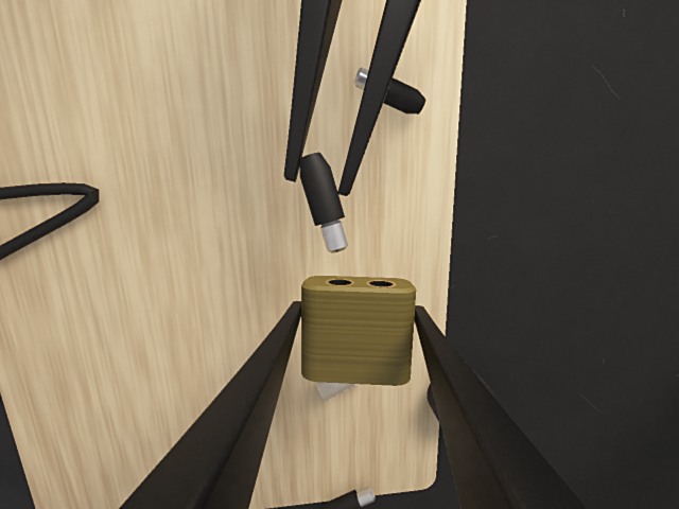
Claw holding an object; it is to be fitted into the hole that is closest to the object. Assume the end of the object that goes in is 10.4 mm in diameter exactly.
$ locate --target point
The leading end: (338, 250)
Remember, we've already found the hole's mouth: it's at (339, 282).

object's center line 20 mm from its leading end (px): (326, 208)
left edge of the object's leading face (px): (331, 252)
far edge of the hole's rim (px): (339, 279)
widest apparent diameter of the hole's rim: 23 px
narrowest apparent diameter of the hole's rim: 6 px
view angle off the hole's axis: 75.5°
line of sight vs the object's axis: 81.9°
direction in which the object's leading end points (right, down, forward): [0.28, 0.95, 0.16]
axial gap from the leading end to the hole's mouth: 14 mm
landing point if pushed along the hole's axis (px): (338, 280)
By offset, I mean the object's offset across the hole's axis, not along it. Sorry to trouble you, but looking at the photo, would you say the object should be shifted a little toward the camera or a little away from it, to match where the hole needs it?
toward
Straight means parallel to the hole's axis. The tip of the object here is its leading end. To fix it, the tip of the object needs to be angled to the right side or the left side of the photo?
It needs to be angled to the left side.
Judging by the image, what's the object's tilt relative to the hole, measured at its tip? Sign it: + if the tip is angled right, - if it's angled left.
17.6°
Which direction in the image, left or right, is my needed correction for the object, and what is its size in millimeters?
Right, 1 mm
